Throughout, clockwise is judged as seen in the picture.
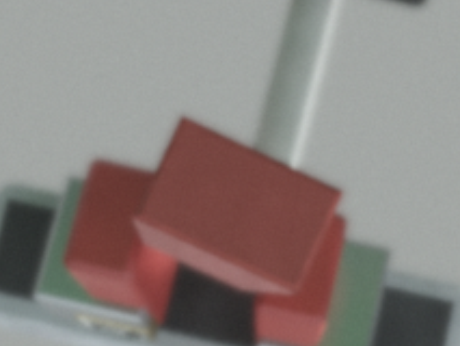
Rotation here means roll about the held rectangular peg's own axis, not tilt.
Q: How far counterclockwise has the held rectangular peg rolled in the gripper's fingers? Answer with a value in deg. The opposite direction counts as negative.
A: -11.5
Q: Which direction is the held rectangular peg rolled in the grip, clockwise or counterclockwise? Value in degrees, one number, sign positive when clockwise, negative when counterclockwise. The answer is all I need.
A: 11.5
